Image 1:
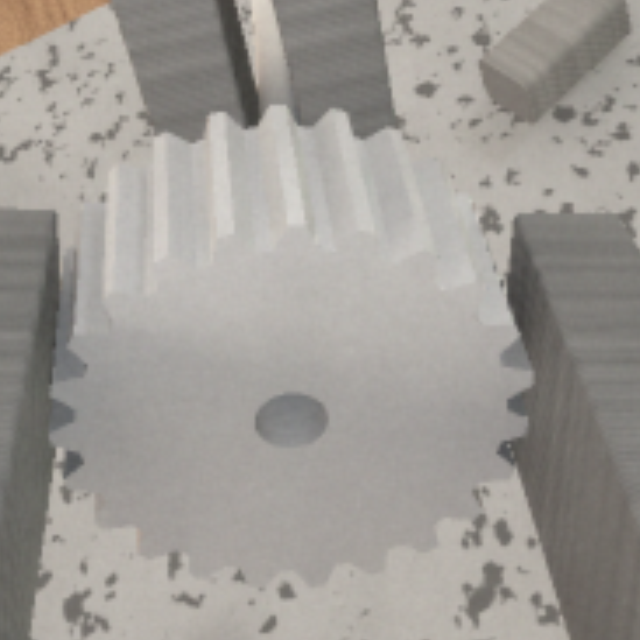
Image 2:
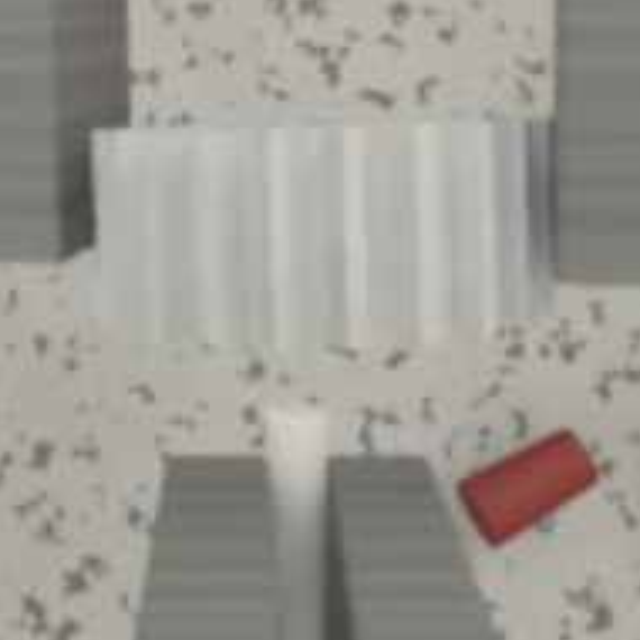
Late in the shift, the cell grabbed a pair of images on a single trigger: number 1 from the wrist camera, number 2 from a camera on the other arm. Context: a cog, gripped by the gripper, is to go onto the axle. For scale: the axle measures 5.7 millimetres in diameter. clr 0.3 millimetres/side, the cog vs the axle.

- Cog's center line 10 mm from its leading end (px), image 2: [320, 196]
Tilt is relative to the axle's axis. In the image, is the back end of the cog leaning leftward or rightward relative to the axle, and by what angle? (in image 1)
Rightward, 1.9°
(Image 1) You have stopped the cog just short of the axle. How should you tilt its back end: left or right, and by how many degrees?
Left, 1.9°
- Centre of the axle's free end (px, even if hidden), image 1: [295, 227]
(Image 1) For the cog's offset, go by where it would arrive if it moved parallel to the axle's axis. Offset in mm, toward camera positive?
1.7 mm
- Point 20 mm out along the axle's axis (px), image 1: [310, 372]
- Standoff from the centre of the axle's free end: 10.1 mm
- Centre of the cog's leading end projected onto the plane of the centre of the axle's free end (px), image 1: [269, 216]
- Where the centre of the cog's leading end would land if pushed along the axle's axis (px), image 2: [323, 415]
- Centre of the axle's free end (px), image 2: [297, 409]
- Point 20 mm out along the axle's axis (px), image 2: [297, 196]
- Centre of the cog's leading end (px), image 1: [274, 283]
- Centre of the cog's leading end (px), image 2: [324, 305]
